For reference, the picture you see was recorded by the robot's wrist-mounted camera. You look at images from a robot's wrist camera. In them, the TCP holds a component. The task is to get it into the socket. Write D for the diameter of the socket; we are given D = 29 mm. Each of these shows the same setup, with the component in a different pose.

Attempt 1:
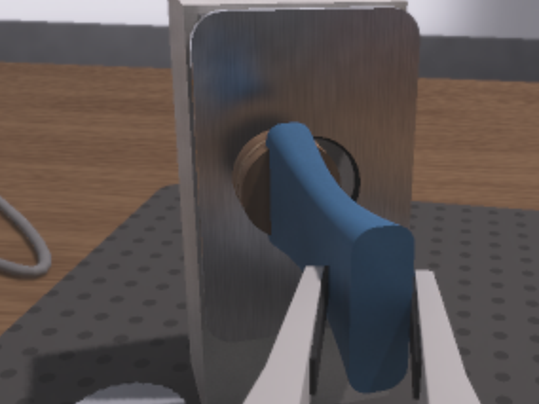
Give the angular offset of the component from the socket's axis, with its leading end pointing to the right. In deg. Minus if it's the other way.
0
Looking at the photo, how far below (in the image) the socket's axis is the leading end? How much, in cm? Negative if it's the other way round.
-0.9
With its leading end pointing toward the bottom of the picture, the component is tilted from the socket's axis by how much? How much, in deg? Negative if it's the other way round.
0
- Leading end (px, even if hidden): (279, 173)

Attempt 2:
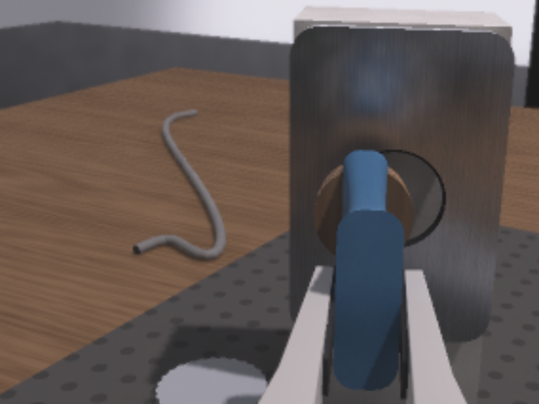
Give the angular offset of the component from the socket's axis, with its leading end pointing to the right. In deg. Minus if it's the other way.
-2
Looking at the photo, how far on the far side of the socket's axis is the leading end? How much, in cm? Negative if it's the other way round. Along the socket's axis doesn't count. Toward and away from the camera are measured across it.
-0.4
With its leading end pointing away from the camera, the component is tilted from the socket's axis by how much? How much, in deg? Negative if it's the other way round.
7
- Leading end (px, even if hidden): (363, 205)

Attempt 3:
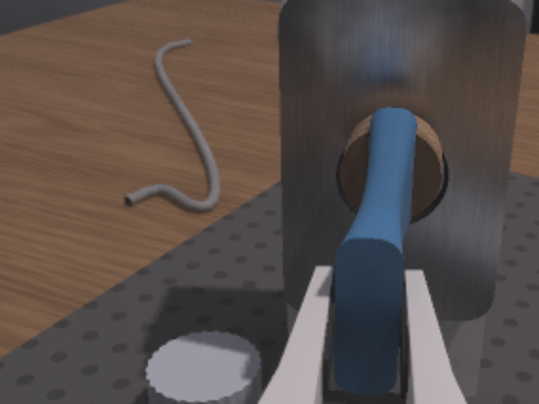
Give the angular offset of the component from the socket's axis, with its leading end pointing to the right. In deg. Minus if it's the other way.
4
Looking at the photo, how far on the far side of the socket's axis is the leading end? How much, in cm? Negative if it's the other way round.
-0.8
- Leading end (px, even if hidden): (394, 154)

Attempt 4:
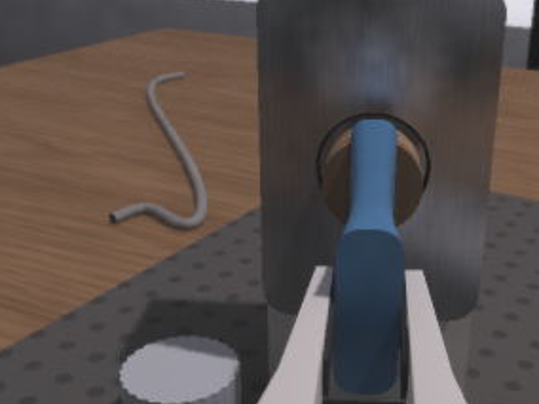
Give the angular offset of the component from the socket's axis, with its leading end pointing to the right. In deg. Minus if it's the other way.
0
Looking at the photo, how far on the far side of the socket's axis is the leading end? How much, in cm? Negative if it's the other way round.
0.0
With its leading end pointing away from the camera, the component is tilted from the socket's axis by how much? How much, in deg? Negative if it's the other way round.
0
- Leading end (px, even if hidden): (373, 168)

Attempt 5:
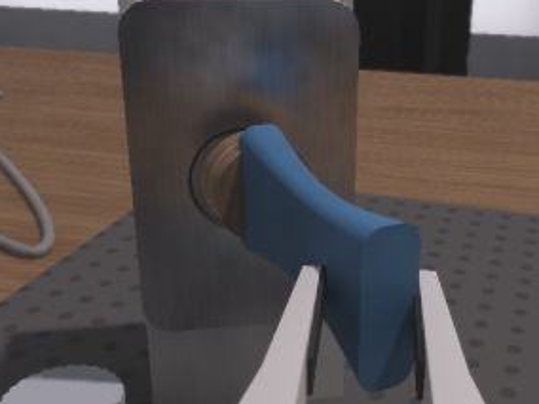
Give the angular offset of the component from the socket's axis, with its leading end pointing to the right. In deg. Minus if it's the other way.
-14
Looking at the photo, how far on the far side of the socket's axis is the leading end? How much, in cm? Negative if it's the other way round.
-0.6
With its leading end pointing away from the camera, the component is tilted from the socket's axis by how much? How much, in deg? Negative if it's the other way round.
-2
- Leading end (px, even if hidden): (248, 176)
